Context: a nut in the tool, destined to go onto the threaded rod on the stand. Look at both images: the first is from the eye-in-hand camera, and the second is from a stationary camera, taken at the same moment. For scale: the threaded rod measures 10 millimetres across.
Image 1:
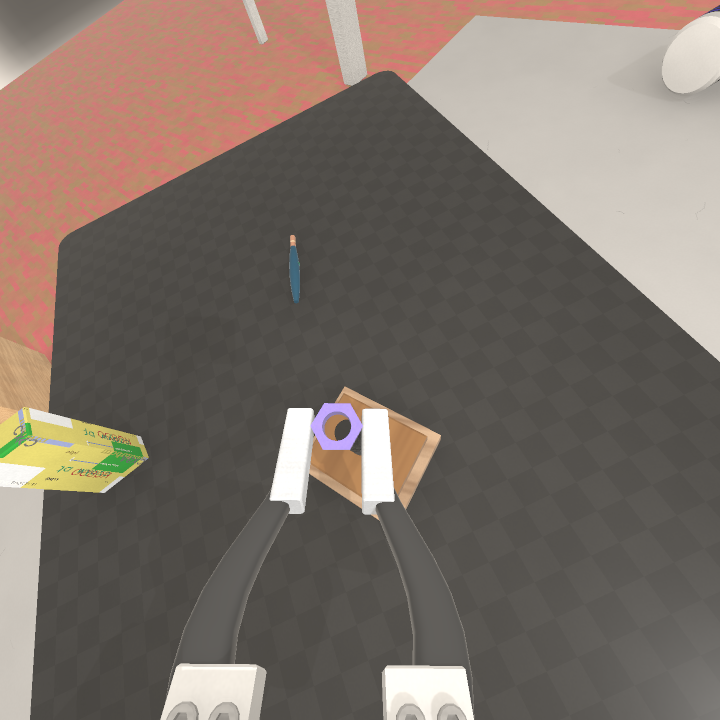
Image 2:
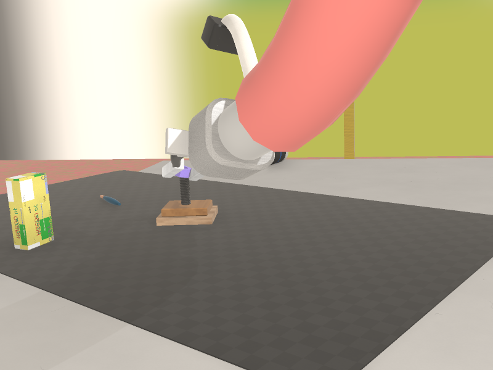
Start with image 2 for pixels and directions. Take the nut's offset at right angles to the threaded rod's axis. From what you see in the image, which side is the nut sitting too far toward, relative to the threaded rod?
The left

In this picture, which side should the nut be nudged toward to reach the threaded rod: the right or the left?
It should be nudged toward the right.
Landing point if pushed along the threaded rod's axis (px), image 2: (181, 177)
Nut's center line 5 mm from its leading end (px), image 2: (182, 170)
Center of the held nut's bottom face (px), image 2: (181, 175)
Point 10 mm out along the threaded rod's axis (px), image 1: (339, 425)

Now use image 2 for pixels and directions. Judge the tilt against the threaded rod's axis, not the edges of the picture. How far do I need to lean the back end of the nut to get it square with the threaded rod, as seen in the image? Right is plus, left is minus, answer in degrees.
-15°
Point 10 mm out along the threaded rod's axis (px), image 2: (183, 167)
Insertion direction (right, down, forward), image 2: [0.05, 0.98, 0.20]
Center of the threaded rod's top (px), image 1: (346, 431)

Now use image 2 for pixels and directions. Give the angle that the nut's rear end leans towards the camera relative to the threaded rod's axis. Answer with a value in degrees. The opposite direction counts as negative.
3
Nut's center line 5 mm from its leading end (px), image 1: (337, 426)
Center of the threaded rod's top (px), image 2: (184, 177)
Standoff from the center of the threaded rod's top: 2.2 mm
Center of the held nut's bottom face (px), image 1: (337, 428)
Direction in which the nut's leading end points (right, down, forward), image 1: [-0.01, 0.28, 0.96]
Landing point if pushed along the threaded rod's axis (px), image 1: (339, 429)
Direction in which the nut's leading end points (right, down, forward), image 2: [-0.22, 0.95, 0.22]
